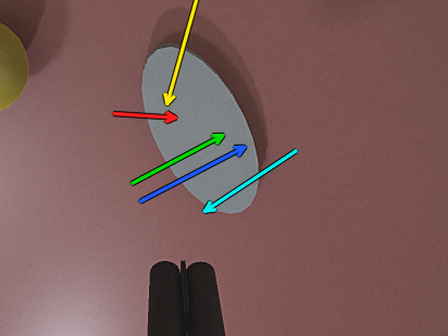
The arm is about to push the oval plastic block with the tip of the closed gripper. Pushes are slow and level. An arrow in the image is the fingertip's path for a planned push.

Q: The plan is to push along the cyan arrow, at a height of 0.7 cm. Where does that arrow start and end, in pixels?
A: From [295, 151] to [205, 210]

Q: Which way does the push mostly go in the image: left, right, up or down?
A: left

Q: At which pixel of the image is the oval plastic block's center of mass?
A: [201, 132]

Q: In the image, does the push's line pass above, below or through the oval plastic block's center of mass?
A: Below it

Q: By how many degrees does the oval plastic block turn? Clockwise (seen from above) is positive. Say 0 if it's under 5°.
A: 36
